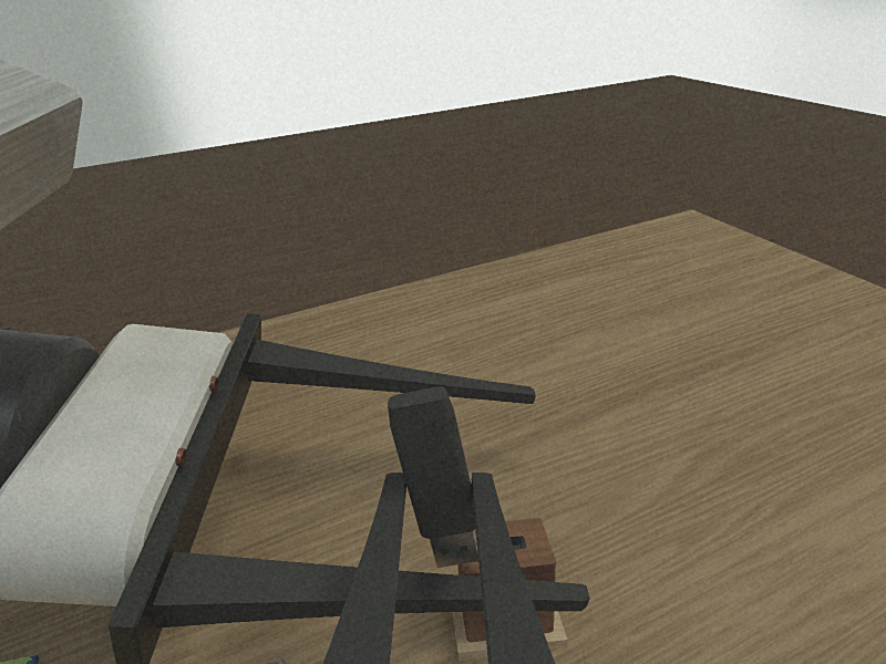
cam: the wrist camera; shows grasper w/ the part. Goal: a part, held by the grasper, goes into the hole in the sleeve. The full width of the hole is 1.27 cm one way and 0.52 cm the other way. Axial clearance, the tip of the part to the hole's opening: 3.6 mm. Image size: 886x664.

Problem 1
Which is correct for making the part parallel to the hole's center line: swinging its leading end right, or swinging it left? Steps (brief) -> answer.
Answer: Leading end at [458, 559]
50 mm back along its center line: [419, 409]
If it were straight, that would be at [449, 405]
The difference has a component of 29.5 px left
At about 4.07 px/mm, that's 29.5 / 4.07 = 7.2 mm
Its back end leans asin(7.2 / 50) = 8° that way, so its leading end points right
Answer: Left
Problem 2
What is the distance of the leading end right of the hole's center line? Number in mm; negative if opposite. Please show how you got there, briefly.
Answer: Leading end at [458, 559], hole at [504, 544]
Gap along the axis ≈ 3.6 mm
Pushed straight in, it lands at [458, 568]
Its miss has a component of 46.2 px left
Scale that way ≈ 3.49 px/mm
Offset = 46.2 / 3.49 = 13.2 mm
Answer: -13.2
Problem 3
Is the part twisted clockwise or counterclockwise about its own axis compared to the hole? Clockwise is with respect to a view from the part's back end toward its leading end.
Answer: Clockwise
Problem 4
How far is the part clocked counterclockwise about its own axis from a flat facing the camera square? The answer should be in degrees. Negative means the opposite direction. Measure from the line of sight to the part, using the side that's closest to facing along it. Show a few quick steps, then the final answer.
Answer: Across its leading end, its midline runs from [437, 562] to [479, 555]
Square to the camera, that would run from [437, 564] to [478, 553]
So it's rolled about 8° clockwise
Answer: -8
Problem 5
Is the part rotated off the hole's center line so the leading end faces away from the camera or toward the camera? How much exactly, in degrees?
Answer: 0°
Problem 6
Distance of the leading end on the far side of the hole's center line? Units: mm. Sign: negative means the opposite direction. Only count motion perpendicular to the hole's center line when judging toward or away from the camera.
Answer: -9.1
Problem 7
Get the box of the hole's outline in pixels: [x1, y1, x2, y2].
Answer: [481, 535, 527, 553]
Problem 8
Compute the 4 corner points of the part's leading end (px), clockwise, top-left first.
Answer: [436, 556], [478, 549], [479, 561], [437, 568]
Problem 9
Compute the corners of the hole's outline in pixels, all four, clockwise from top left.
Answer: [481, 540], [523, 535], [527, 548], [484, 553]
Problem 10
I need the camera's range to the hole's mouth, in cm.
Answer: 19.5 cm
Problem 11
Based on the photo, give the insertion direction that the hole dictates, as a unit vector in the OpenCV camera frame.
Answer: [0.06, 0.90, 0.42]
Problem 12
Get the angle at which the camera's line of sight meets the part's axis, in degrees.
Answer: 46°
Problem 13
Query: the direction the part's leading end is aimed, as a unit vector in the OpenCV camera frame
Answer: [0.20, 0.89, 0.41]
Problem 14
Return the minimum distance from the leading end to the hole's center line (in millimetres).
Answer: 16.1 mm
